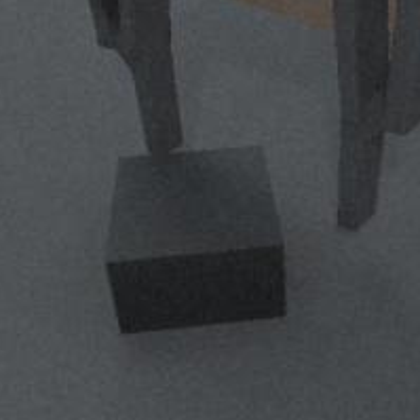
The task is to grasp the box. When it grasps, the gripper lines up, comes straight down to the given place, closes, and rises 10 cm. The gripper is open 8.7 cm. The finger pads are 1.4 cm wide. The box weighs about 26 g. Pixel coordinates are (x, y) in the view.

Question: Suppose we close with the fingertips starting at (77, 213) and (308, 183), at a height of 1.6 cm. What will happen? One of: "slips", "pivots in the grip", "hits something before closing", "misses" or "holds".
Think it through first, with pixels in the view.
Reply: Way in: clear.
The fingers overlap it by 1.4 cm from their tips.
Width at the pads: 5.5 cm
Once gripped, the pads press on it head-on.
Weight: about 26 g
Center of mass: (197, 232), 2.0 cm horizontally from the middle of where it's gripped
The pads can hold that.
Answer: holds
